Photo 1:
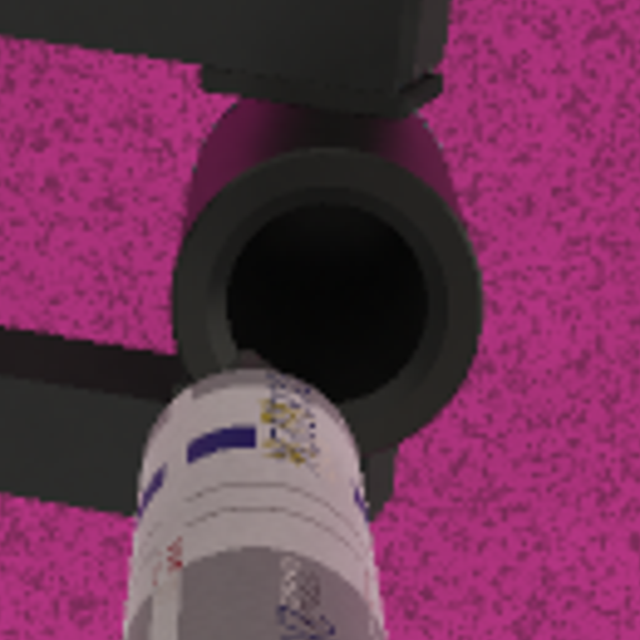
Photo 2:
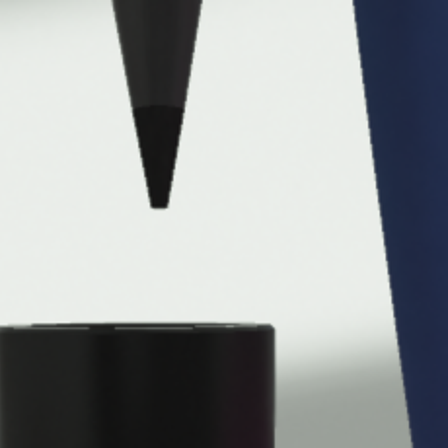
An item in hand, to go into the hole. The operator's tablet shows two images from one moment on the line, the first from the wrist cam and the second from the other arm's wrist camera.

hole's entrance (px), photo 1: (327, 309)
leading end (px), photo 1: (248, 359)
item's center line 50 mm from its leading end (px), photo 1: (252, 558)
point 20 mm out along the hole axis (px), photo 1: (330, 369)
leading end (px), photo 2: (159, 208)
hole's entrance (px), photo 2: (134, 324)
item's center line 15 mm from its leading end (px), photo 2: (157, 26)
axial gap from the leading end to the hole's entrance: 10.2 mm
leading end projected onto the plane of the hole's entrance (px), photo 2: (160, 326)
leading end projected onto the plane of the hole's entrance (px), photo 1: (250, 329)
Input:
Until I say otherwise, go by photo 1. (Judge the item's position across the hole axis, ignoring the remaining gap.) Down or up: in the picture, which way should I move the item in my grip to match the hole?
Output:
up
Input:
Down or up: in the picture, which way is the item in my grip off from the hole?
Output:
down
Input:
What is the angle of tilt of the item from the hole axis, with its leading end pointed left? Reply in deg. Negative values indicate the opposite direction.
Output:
1
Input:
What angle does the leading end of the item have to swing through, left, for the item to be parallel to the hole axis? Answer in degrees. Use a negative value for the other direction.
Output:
-1
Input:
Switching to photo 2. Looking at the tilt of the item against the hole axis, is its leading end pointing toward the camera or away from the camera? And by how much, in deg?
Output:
toward, 1°
